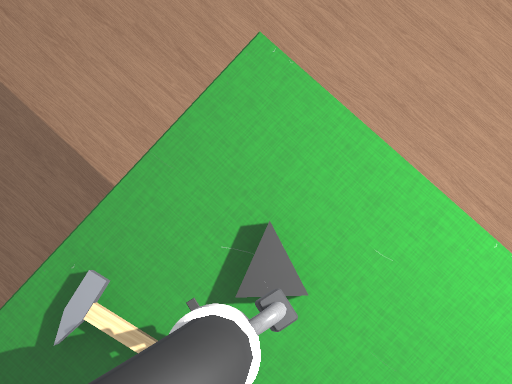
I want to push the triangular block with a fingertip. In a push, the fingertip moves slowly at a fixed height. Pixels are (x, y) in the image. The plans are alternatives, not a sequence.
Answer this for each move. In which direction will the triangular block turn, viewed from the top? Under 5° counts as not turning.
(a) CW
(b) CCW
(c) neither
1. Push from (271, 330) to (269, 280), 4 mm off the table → c
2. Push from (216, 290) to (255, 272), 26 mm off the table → b
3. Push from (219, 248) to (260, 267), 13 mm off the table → c
